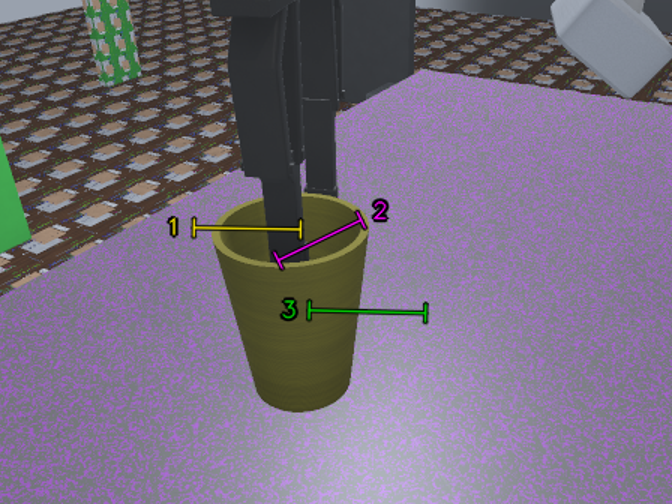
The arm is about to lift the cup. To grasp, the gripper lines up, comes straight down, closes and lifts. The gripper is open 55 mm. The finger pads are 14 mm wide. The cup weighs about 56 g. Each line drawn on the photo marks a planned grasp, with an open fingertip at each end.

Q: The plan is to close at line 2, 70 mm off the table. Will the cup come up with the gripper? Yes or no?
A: Yes
